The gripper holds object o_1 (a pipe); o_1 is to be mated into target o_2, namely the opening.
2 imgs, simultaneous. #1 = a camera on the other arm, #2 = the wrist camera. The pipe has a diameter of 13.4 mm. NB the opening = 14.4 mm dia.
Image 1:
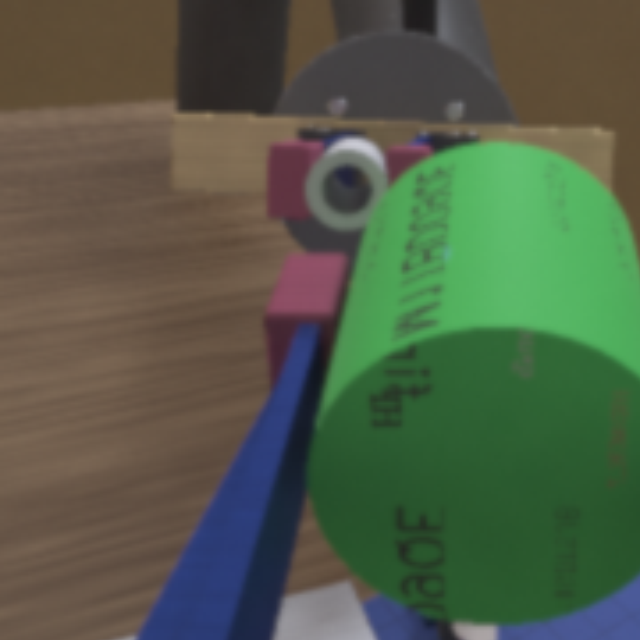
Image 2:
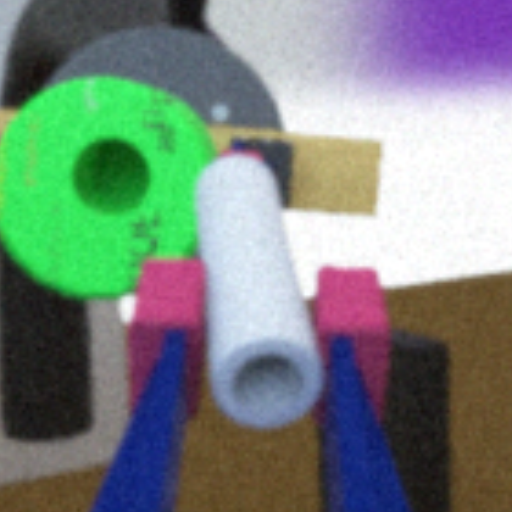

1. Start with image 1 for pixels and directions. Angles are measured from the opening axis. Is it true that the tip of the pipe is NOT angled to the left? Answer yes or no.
yes
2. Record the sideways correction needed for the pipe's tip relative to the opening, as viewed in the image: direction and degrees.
Left, 3°
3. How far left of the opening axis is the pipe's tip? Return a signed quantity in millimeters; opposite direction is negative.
22.6
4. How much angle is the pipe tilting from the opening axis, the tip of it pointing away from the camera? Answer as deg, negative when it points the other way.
-21
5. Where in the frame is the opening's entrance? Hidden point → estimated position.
(484, 247)
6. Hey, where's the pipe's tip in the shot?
(347, 189)
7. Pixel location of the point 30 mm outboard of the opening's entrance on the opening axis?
(486, 165)
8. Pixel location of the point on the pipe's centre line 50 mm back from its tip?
(353, 170)
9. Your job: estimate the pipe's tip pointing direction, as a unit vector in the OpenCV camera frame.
[0.12, 0.07, -0.99]
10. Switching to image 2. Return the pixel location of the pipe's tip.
(236, 193)
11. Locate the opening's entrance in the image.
(111, 176)
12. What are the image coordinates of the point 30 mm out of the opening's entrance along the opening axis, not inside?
(84, 187)
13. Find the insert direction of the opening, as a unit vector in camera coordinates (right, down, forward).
[0.00, -0.10, 1.00]
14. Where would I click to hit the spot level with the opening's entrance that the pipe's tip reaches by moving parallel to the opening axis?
(238, 185)
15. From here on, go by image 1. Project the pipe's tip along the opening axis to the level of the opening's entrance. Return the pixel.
(329, 246)
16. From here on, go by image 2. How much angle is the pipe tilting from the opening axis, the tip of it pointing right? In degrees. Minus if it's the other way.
-5
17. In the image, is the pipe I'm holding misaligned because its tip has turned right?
No
